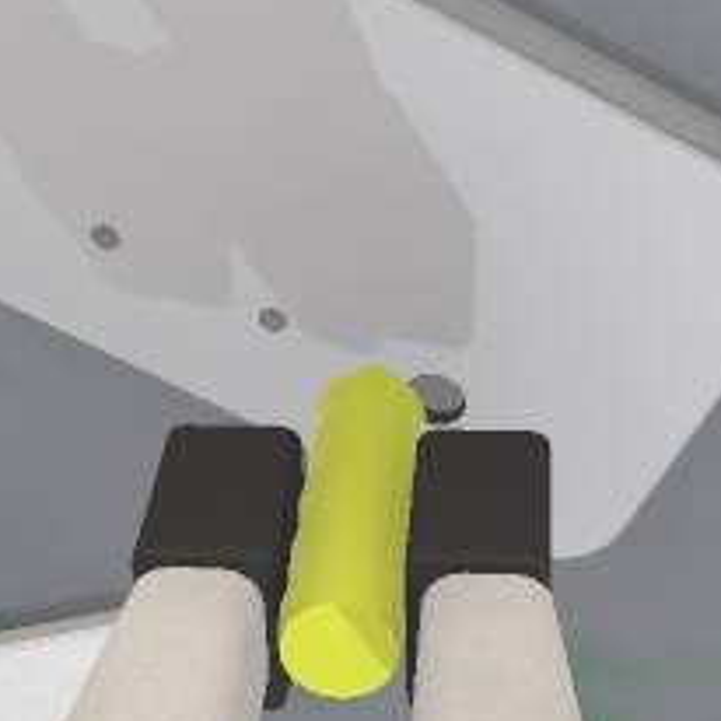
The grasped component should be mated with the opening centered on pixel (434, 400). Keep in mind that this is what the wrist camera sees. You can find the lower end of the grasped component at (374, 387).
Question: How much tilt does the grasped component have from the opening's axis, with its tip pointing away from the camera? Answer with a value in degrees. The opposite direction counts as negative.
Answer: 8.5
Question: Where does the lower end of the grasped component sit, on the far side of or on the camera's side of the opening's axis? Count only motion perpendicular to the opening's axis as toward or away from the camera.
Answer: camera's side
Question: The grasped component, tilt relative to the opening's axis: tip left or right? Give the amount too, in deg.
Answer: 6.9 deg left
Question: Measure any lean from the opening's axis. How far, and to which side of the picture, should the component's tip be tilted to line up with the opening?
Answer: 6.9° to the right
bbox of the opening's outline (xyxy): [406, 376, 462, 423]
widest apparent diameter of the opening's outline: 58 px
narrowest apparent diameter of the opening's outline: 45 px
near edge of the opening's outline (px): (442, 378)
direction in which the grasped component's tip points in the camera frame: [0.01, -0.59, 0.81]
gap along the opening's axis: 4.1 mm
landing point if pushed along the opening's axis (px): (385, 357)
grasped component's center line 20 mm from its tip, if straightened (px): (313, 548)
